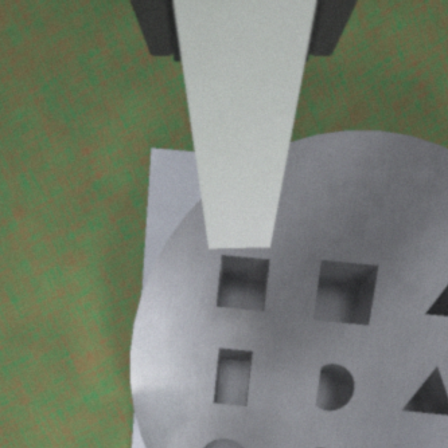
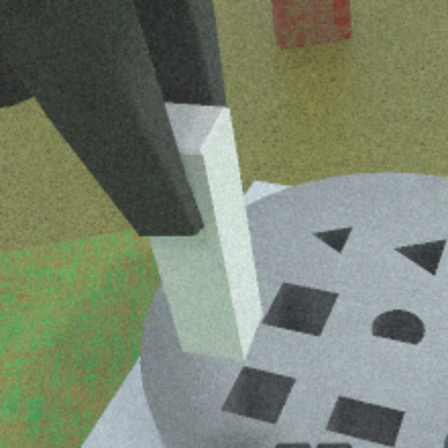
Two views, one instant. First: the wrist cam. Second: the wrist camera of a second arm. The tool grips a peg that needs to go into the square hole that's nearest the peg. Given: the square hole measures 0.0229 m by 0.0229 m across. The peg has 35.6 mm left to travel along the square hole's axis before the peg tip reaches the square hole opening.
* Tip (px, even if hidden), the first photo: (239, 216)
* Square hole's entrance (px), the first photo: (242, 283)
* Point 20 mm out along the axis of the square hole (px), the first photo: (243, 261)
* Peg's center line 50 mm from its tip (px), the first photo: (242, 69)
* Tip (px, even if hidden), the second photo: (223, 334)
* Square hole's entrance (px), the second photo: (259, 394)
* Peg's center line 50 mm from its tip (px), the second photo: (199, 224)
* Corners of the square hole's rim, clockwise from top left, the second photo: (243, 365), (296, 378), (275, 424), (220, 410)
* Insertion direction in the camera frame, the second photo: [0.06, 0.67, 0.74]
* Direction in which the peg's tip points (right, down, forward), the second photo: [0.06, 0.67, 0.74]
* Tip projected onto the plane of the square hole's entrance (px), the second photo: (237, 395)
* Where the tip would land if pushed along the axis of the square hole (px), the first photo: (238, 264)
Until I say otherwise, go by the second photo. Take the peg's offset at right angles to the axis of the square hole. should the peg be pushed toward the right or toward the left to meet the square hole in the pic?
toward the right
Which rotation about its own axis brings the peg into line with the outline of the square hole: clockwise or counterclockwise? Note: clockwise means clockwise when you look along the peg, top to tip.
Clockwise
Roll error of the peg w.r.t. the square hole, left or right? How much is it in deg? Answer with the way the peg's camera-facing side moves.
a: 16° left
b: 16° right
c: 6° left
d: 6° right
d
